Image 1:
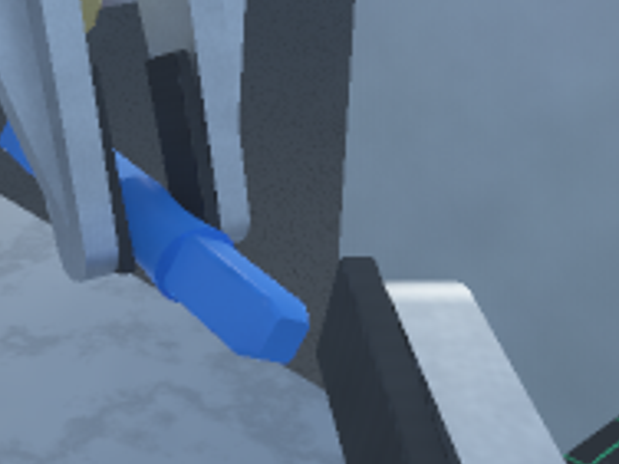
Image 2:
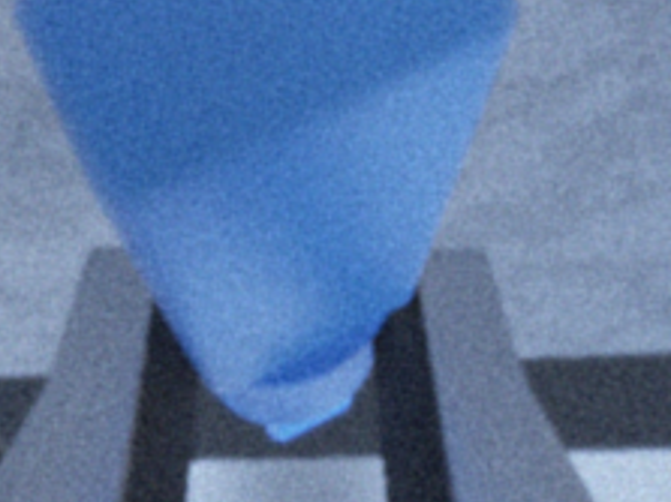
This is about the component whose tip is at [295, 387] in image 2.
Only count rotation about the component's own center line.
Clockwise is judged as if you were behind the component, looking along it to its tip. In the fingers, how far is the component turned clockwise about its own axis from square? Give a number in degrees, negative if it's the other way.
-27
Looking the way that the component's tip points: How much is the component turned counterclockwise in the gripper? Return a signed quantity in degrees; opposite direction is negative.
27
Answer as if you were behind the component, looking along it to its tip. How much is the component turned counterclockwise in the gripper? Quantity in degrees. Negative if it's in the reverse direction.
27
